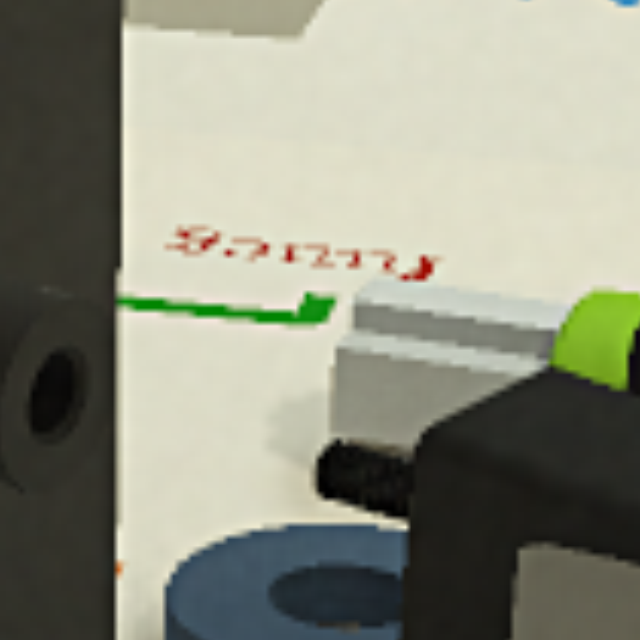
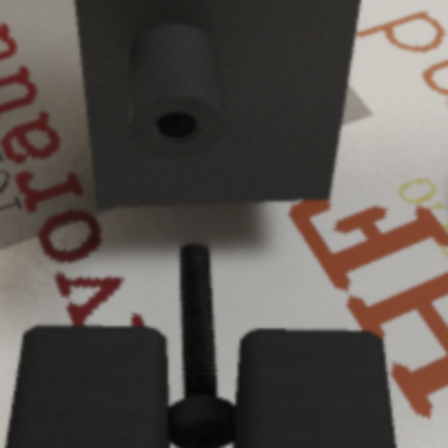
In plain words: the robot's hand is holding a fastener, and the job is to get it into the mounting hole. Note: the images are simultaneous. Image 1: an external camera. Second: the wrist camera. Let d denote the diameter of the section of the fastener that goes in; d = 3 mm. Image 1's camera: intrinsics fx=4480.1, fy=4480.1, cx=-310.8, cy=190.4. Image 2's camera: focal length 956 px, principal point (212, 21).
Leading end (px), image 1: (329, 468)
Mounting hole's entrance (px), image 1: (59, 395)
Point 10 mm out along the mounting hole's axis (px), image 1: (228, 444)
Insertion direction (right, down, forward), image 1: [-0.76, -0.21, 0.62]
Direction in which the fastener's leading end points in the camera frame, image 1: [-0.76, -0.21, 0.62]
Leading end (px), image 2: (194, 250)
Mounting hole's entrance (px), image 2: (176, 128)
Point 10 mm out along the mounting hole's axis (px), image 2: (179, 206)
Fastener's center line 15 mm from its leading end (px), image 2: (201, 406)
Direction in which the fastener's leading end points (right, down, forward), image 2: [-0.05, -0.67, 0.74]
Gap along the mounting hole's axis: 14.9 mm
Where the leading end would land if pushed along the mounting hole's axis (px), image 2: (188, 130)
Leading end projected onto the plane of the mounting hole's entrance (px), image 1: (74, 394)

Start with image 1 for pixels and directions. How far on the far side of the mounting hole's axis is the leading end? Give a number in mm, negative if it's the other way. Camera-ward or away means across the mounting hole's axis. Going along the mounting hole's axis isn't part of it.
+1.3

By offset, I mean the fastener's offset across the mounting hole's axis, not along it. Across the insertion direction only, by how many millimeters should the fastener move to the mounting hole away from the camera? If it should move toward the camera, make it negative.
-1.3 mm

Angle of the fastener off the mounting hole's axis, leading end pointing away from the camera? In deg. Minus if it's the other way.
0

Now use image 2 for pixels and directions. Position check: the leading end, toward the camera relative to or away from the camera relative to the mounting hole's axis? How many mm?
Away, 0.4 mm
